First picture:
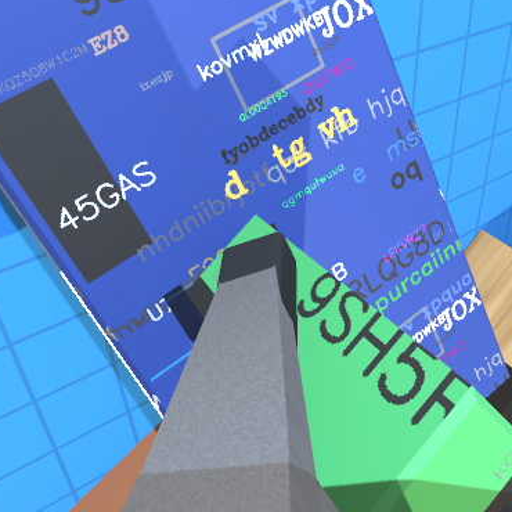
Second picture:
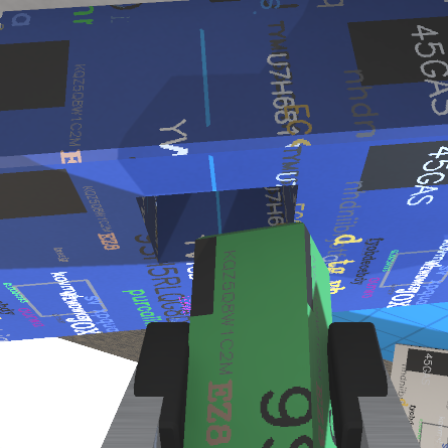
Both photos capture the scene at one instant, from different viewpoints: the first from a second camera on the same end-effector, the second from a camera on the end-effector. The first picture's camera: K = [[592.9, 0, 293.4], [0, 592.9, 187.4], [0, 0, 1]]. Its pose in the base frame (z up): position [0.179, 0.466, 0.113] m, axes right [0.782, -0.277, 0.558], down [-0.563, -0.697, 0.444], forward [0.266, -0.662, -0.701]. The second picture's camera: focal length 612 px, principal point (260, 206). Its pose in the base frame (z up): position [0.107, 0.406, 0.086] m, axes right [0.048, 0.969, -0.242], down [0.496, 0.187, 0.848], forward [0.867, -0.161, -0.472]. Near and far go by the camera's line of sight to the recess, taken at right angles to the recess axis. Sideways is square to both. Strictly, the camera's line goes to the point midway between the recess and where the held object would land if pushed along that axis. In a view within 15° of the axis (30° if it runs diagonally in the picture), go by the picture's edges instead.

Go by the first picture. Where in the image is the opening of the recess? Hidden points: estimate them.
(248, 308)
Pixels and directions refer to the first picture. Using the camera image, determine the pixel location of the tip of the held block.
(251, 278)
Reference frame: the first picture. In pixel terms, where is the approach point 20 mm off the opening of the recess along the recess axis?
(302, 357)
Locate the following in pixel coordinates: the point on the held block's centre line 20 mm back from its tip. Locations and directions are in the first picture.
(309, 338)
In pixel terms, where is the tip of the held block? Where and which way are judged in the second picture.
(265, 251)
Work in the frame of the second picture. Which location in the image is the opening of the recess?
(221, 227)
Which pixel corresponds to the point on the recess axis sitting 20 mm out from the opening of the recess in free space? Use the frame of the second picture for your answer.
(230, 359)
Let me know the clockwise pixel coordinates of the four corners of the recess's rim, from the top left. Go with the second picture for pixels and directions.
(135, 197), (298, 184), (289, 252), (158, 263)
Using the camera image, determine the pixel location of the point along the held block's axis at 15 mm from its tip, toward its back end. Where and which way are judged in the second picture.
(265, 347)
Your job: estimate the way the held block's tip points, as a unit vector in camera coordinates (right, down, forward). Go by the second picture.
[0.00, -0.85, 0.52]
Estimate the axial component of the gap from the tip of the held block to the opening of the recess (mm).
3.4 mm
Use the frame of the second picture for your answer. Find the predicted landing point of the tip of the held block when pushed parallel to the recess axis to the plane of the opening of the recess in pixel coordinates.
(263, 231)
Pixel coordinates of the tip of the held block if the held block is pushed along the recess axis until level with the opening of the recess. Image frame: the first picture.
(243, 272)
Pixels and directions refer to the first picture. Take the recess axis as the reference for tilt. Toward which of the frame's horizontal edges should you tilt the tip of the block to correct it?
Toward the bottom edge
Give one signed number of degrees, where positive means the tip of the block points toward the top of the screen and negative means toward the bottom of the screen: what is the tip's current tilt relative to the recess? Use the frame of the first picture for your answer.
4
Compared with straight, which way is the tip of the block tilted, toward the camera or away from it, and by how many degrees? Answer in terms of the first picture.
Toward the camera, 5°
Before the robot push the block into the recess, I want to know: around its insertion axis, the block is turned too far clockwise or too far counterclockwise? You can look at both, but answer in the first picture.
Too far counterclockwise
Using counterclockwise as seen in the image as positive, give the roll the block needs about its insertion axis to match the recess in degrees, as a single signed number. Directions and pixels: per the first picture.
-18
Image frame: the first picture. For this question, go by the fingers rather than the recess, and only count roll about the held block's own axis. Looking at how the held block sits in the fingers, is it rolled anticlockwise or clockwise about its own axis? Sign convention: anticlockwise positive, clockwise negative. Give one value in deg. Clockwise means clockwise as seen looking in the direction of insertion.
18
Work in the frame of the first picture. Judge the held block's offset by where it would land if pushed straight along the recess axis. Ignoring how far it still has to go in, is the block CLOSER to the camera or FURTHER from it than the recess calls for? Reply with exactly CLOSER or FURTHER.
CLOSER
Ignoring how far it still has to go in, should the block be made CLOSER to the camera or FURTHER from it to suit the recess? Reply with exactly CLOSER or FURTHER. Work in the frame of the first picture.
FURTHER
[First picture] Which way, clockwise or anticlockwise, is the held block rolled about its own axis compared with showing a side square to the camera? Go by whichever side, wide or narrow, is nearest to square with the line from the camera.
Anticlockwise
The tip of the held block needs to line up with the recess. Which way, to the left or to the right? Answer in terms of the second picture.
Left
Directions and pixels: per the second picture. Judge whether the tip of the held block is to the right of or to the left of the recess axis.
Right
